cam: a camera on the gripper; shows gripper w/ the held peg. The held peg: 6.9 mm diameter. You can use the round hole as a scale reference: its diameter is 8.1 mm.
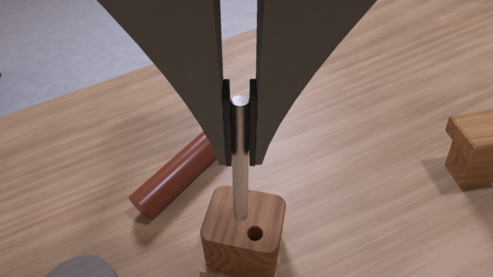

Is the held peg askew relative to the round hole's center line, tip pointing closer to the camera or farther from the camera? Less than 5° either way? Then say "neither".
neither
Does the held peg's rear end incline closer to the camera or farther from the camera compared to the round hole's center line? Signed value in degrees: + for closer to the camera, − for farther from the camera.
-2
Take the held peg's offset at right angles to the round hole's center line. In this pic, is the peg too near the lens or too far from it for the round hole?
Too far
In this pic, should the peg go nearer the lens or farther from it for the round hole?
Nearer
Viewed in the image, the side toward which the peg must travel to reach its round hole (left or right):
Right
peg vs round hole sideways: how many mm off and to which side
7 mm, left
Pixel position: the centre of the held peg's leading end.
(240, 215)
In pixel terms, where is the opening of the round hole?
(255, 233)
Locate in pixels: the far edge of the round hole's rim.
(255, 226)
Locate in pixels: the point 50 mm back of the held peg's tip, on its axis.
(240, 142)
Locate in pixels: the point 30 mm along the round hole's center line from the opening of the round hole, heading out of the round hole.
(256, 200)
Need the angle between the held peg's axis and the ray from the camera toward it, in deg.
34°
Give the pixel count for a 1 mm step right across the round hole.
1.9
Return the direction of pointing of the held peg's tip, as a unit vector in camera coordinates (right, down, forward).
[-0.01, 0.73, 0.69]
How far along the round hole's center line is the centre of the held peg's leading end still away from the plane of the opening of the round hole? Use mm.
15 mm
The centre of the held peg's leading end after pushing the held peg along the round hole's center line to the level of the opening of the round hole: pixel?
(240, 231)
